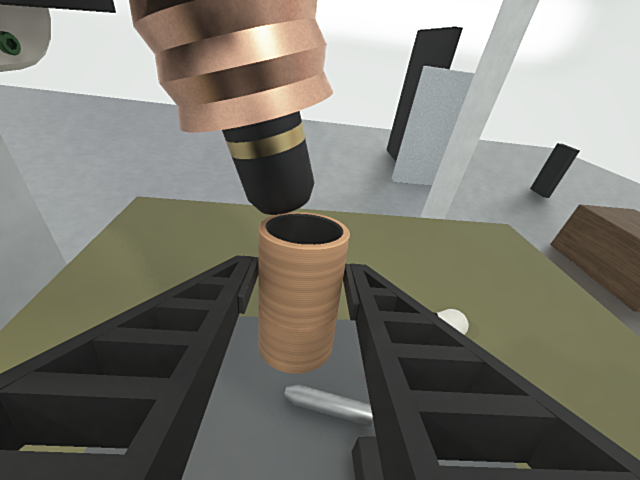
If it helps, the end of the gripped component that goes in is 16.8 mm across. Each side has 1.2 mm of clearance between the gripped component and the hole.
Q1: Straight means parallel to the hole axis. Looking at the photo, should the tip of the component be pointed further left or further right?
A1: It should be pointed further left.
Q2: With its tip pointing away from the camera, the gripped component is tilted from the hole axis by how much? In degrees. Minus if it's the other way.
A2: 10
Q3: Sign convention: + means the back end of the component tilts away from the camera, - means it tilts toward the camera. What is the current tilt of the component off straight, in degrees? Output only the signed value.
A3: -10
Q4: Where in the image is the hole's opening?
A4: (304, 227)
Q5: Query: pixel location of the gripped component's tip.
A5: (284, 200)
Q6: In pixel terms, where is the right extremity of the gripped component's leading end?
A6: (310, 195)
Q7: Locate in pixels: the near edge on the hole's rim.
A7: (305, 243)
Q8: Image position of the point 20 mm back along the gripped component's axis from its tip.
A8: (260, 116)
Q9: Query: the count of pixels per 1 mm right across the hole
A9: 3.9
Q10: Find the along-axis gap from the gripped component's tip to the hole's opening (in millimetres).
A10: 6 mm
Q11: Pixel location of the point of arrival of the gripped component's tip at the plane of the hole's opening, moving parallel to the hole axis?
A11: (283, 224)
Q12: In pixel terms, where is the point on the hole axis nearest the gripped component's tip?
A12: (306, 203)
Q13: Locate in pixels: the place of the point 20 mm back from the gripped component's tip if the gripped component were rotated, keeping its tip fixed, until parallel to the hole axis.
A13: (287, 113)
